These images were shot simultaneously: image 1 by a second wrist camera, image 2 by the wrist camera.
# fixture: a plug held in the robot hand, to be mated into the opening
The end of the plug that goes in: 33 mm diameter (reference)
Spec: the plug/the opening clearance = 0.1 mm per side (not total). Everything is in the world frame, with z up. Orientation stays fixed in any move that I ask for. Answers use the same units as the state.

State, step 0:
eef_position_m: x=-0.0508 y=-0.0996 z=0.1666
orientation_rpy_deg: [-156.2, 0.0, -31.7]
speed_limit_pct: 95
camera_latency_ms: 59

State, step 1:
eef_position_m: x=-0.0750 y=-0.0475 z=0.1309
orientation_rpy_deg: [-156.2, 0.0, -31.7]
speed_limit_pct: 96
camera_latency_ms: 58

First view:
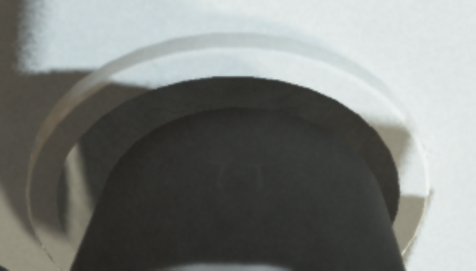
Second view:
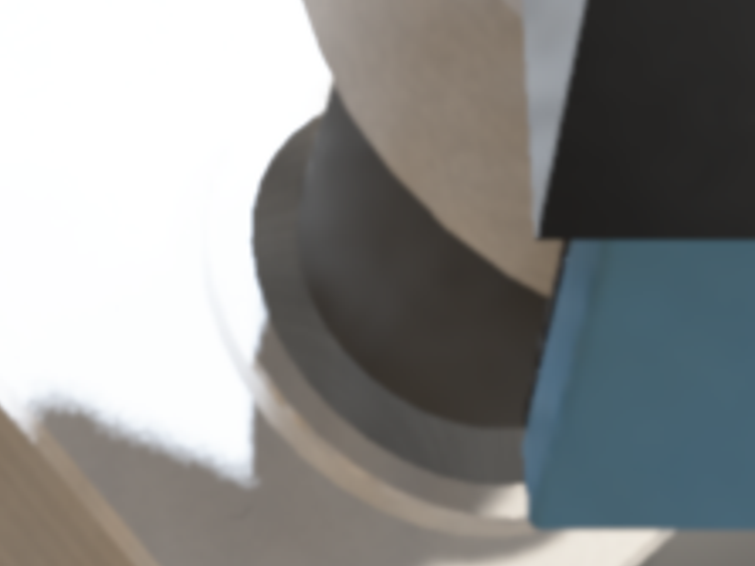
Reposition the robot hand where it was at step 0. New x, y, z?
x=-0.0508 y=-0.0996 z=0.1666
